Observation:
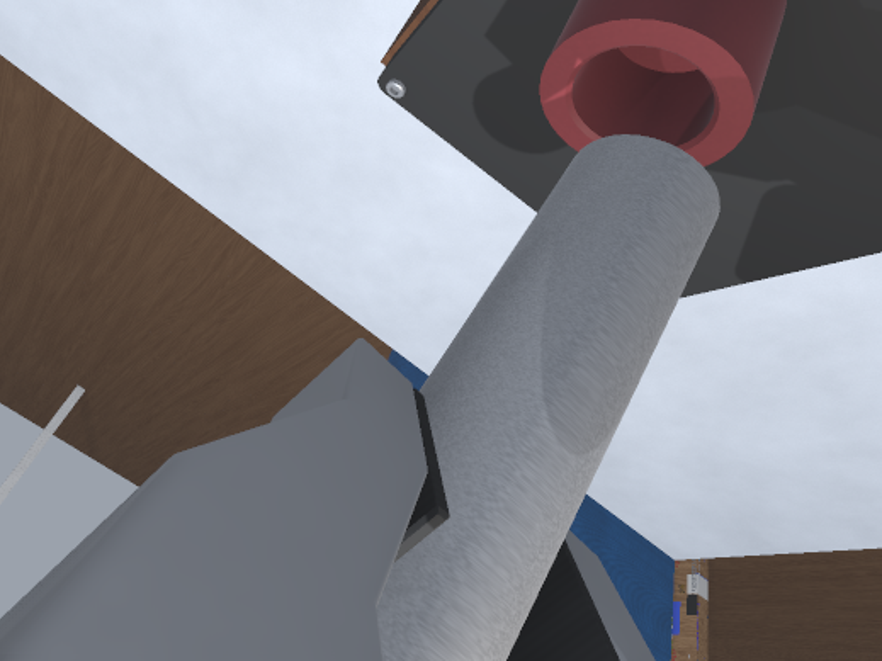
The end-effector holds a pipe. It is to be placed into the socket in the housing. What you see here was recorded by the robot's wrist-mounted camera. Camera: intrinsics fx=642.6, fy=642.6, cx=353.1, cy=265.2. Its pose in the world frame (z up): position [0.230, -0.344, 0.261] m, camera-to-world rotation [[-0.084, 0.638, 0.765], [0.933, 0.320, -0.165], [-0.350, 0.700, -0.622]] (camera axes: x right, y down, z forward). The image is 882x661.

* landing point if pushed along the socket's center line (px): (674, 101)

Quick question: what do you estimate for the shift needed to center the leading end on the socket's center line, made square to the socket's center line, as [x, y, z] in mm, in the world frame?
[3.2, -4.7, -1.3]
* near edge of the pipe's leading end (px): (663, 141)

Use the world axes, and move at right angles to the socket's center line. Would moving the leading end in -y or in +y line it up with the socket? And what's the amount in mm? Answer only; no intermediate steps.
4.7 mm -y
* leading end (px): (639, 194)
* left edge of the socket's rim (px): (571, 87)
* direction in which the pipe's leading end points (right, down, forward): [0.57, -0.70, 0.44]
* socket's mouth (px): (637, 105)

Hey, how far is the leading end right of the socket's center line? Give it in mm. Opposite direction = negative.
+5.2

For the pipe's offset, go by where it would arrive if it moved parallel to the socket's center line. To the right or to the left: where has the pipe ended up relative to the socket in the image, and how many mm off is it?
To the right, 5.2 mm

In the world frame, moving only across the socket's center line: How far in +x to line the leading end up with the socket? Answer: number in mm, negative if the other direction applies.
+3.2
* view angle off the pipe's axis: 46 deg
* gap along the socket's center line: 20.3 mm

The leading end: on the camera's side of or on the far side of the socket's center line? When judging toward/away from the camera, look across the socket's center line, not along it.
camera's side

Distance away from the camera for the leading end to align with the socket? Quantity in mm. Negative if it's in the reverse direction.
+2.8
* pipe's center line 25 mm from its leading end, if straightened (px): (586, 332)

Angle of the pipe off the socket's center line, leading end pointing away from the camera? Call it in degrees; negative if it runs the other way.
+5

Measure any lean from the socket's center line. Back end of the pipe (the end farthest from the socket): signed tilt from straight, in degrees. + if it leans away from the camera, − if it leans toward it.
-5°
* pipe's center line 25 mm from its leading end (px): (569, 316)

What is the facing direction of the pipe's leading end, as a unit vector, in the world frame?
[-0.16, 0.23, -0.96]
